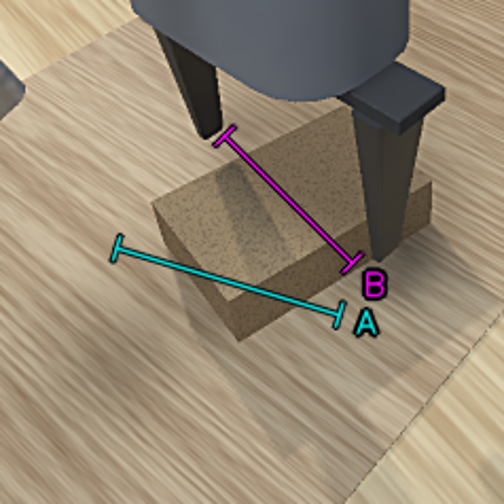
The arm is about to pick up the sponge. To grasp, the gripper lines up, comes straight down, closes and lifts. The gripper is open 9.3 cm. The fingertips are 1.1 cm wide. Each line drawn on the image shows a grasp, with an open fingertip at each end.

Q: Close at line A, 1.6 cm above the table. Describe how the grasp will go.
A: It slips out as the fingers close.
